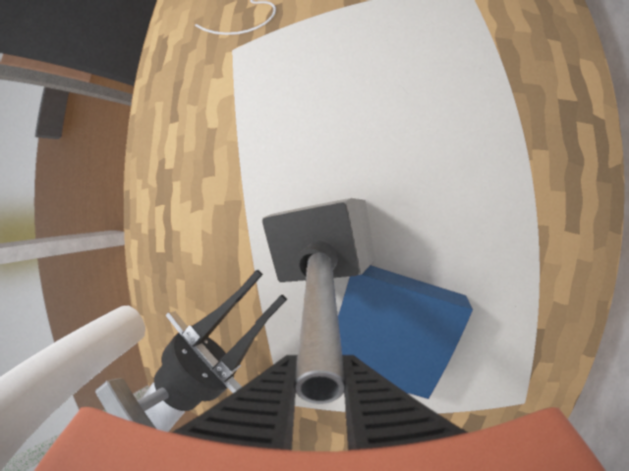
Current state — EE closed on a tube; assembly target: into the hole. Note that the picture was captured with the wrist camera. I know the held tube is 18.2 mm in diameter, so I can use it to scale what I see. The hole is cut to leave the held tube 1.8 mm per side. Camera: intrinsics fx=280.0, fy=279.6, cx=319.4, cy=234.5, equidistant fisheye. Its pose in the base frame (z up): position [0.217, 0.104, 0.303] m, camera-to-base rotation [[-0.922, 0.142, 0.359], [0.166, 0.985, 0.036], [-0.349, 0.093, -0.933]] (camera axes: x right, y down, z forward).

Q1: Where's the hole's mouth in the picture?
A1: [312, 266]

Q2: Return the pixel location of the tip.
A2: [319, 263]

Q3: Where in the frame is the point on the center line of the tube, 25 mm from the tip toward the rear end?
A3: [319, 276]

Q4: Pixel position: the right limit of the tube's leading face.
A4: [331, 263]

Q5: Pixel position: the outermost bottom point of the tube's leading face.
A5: [319, 274]

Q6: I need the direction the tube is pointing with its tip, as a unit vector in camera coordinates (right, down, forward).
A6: [0.00, -0.26, 0.97]

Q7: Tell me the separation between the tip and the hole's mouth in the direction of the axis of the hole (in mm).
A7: 4.2

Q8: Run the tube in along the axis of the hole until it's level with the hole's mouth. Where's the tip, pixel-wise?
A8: [321, 262]

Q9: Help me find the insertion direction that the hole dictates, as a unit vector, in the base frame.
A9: [0.00, -0.16, -0.99]

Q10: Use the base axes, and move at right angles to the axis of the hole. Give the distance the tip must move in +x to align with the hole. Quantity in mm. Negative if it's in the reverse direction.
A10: 8.9

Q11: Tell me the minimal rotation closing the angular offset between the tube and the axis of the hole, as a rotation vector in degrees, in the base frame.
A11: [4, 18, -3]

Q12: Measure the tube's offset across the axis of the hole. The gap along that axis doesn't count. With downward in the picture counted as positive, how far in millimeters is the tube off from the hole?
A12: -5.0 mm

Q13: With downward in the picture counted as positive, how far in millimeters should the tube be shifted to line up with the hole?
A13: +5.0 mm

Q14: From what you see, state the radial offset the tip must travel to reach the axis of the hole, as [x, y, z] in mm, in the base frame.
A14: [8.9, 2.9, -0.5]

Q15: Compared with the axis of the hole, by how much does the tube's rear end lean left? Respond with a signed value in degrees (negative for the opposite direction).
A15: -18

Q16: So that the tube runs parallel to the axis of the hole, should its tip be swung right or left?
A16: Right
